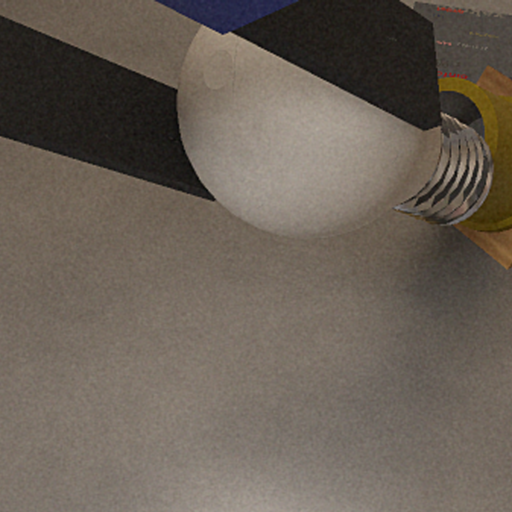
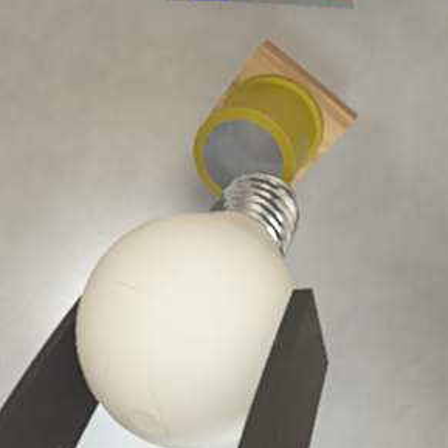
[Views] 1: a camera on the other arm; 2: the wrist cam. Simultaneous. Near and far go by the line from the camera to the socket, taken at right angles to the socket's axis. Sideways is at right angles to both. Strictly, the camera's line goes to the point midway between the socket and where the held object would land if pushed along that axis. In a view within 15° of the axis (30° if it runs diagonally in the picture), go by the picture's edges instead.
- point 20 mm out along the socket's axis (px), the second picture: (217, 190)
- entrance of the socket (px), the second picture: (242, 160)
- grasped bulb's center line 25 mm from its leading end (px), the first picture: (395, 151)
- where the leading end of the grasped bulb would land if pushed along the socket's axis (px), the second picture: (270, 195)
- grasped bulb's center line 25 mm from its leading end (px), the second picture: (235, 251)
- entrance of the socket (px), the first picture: (439, 142)
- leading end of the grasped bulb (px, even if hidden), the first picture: (451, 176)
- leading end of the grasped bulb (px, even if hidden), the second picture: (262, 208)
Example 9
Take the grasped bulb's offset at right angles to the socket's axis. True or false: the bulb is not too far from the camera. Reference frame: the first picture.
True
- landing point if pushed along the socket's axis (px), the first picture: (468, 183)
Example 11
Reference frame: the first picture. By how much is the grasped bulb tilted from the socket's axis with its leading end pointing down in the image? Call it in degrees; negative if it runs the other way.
3
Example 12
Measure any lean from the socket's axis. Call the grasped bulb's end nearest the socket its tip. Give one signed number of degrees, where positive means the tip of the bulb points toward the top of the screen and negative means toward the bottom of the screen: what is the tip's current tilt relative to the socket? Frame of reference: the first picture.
-3
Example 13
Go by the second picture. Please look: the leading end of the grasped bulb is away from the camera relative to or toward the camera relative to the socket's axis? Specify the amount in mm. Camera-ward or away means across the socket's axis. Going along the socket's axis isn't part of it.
4.4 mm away
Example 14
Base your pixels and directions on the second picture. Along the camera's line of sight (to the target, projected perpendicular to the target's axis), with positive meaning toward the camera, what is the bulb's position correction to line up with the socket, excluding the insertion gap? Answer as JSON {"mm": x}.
{"mm": 4.4}
